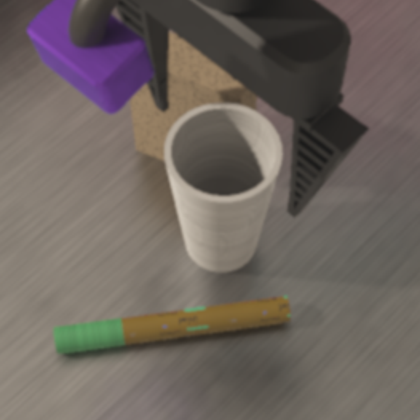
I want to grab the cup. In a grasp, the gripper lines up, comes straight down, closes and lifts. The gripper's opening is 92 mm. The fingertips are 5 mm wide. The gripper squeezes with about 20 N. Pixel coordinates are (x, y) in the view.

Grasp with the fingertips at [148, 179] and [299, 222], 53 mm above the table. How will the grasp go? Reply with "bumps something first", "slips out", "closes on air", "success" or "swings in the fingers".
success
